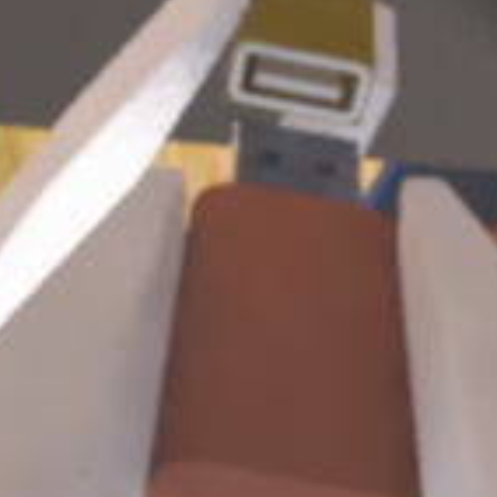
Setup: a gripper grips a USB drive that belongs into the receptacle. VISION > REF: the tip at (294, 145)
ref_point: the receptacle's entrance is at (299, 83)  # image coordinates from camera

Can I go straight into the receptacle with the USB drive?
Not yet. Tilt the USB drive's rear end 4 deg closer to the camera, pivoting on its tip. Then guide it straight in.
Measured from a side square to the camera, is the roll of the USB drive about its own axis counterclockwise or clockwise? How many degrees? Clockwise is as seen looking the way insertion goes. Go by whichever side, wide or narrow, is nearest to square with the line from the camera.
10 deg clockwise
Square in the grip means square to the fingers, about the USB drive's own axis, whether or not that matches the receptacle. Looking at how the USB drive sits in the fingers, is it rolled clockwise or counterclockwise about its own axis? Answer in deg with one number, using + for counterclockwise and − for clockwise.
-10
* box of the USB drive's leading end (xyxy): [230, 115, 359, 175]
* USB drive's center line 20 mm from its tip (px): (290, 292)
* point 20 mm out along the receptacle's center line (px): (296, 187)
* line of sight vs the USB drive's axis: 36 deg
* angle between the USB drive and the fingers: 17 deg
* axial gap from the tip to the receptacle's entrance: 13.0 mm
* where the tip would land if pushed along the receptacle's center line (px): (296, 82)
